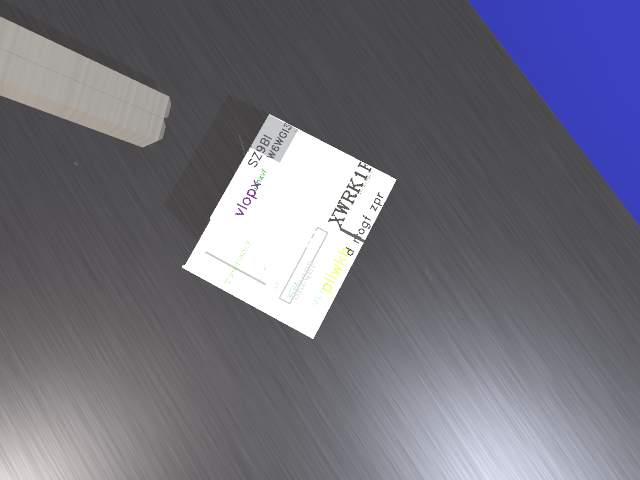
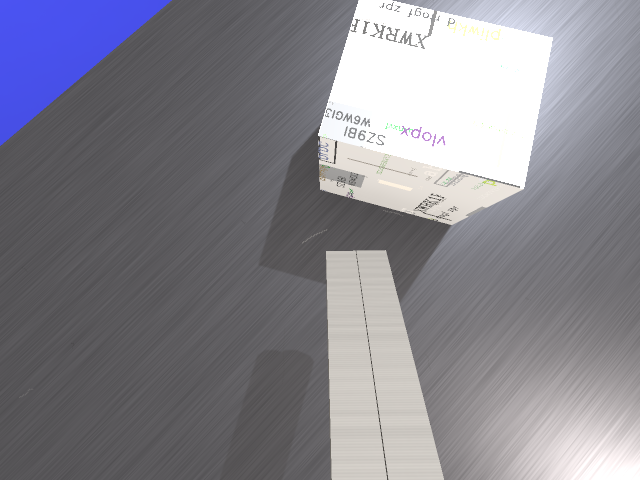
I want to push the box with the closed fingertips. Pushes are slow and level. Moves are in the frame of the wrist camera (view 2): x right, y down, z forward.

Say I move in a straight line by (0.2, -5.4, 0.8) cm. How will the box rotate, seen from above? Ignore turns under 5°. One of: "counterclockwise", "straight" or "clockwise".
clockwise

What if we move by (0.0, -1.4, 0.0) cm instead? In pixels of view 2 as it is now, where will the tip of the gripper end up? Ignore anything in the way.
(353, 228)

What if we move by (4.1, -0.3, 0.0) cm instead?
(475, 260)
